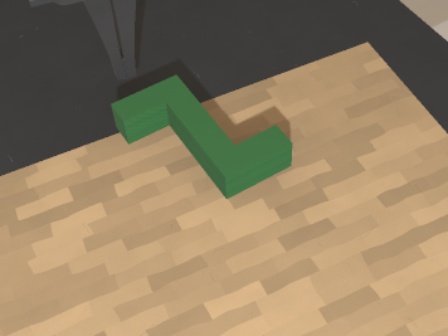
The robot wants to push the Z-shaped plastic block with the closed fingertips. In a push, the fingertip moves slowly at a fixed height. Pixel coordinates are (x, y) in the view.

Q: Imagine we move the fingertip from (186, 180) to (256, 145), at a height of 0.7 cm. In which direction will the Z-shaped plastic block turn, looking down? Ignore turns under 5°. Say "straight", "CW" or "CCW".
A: CCW
